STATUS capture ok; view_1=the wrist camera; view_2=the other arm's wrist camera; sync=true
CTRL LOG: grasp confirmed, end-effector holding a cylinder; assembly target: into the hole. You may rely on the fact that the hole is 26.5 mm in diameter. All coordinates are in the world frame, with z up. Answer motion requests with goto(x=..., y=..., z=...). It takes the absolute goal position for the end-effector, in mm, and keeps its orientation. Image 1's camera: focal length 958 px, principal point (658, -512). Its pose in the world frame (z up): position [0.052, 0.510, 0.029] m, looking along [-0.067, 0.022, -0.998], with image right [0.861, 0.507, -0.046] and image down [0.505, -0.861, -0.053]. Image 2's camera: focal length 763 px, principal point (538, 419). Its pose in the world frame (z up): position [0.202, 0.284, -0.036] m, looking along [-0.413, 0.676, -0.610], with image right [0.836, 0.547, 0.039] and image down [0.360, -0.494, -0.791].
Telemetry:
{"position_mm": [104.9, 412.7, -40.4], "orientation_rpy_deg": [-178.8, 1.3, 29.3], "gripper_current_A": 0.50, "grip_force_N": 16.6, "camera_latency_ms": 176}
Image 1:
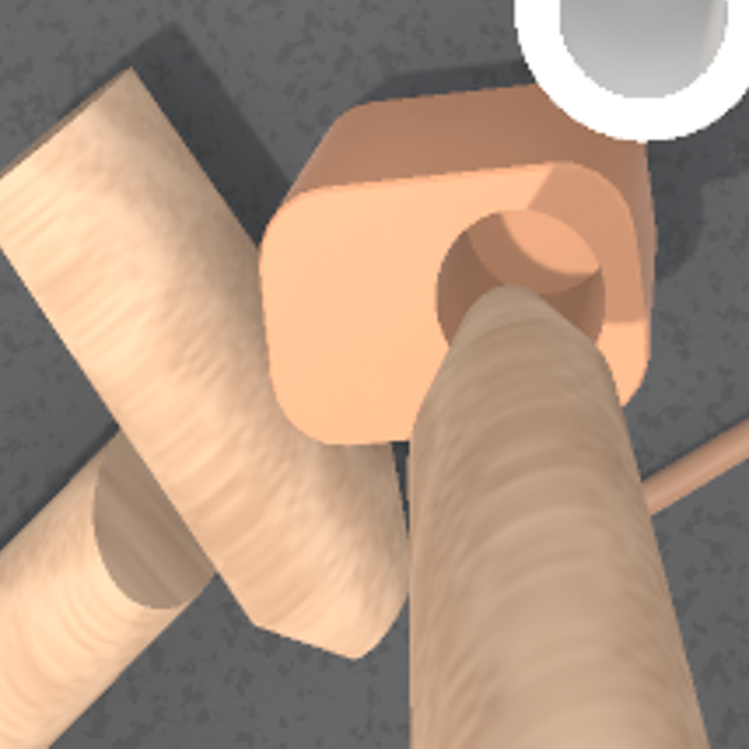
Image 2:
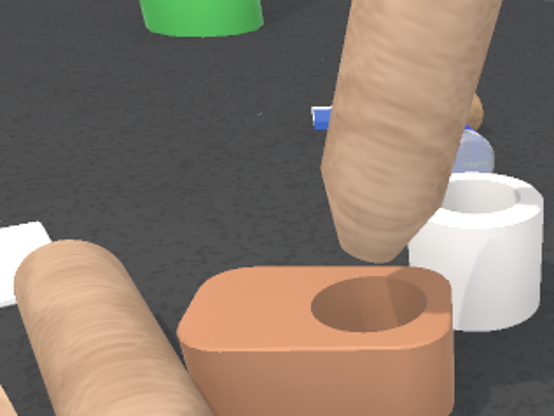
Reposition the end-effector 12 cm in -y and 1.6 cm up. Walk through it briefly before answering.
Now at [104.9, 412.7, -40.4]
Move by [0.0, -120.0, 16.0]
x: 104.9 + 0.0 = 104.9
y: 412.7 - 120.0 = 292.7
z: -40.4 + 16.0 = -24.4
Answer: goto(x=104.9, y=292.7, z=-24.4)
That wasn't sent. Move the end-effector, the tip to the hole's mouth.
goto(x=107.2, y=409.2, z=-52.2)
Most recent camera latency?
176 ms
